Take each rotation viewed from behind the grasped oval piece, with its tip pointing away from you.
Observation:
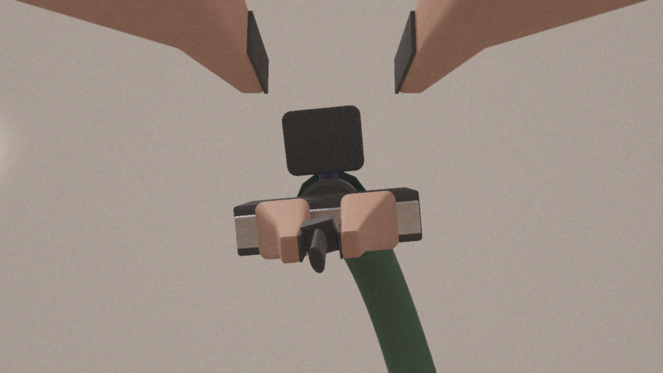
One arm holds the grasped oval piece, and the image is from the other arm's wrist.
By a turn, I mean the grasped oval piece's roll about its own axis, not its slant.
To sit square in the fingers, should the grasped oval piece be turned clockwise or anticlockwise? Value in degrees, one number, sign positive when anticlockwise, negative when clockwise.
11
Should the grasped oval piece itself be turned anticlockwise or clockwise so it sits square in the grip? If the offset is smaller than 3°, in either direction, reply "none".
Anticlockwise
